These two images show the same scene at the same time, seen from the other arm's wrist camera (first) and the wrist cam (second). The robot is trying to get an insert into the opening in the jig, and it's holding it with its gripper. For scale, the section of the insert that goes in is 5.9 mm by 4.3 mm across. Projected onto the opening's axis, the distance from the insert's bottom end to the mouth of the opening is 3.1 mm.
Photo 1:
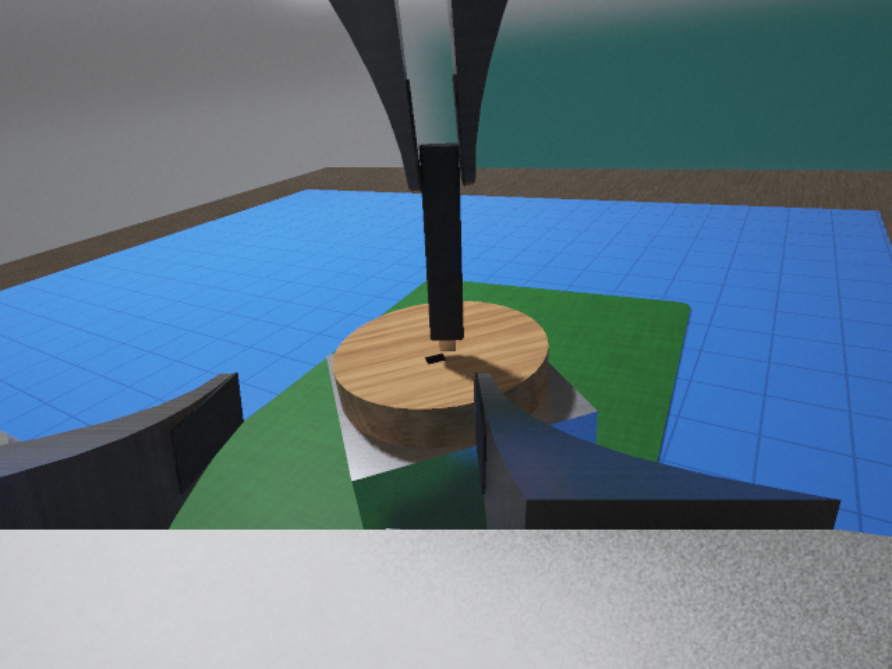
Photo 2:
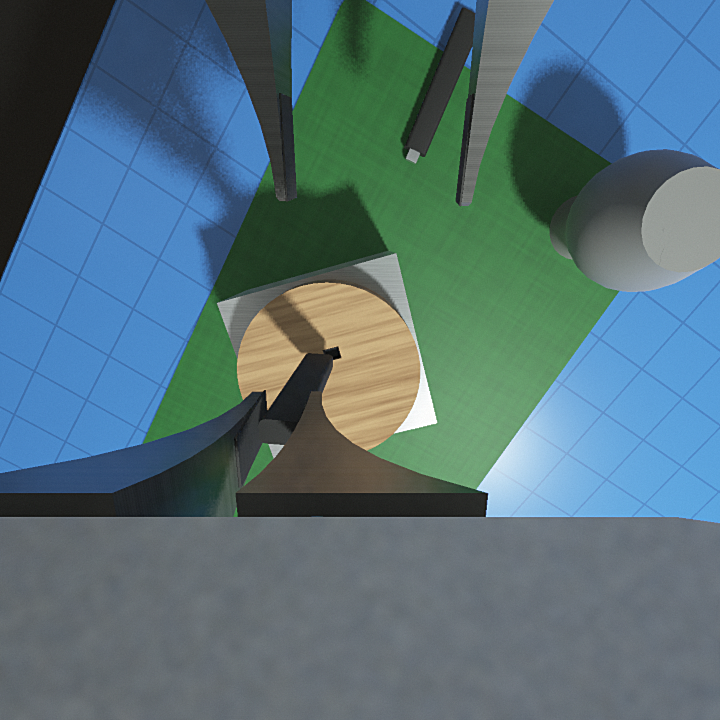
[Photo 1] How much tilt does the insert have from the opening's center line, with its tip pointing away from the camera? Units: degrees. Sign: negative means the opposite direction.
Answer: -1
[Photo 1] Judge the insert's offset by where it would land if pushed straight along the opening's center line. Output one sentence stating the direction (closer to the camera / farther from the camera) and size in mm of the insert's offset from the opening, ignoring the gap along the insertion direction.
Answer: The insert is 1 mm farther from the camera.
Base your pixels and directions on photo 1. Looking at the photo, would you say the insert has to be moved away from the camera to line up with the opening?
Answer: No
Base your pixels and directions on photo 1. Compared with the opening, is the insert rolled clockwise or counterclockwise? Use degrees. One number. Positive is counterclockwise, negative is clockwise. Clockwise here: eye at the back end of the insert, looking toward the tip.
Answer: -19
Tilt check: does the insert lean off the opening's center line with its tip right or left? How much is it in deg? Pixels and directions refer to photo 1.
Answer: 4° left
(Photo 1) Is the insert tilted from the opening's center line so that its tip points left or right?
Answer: left
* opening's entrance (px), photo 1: [435, 358]
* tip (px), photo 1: [447, 348]
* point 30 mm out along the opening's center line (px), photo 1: [426, 283]
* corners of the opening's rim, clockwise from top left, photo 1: [425, 357], [442, 353], [446, 359], [428, 364]
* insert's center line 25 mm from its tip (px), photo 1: [445, 285]
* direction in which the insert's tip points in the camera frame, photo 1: [0.04, 0.89, 0.45]
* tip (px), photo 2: [320, 358]
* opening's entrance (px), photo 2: [332, 354]
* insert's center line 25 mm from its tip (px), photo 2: [310, 377]
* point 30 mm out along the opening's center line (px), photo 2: [326, 375]
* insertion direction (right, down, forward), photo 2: [0.00, -0.28, 0.96]
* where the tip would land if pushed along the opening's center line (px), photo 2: [321, 356]
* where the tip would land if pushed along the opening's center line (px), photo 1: [448, 355]
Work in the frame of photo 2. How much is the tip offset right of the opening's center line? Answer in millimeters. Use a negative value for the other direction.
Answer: -4
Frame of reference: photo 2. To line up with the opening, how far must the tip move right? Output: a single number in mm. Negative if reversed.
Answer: 4
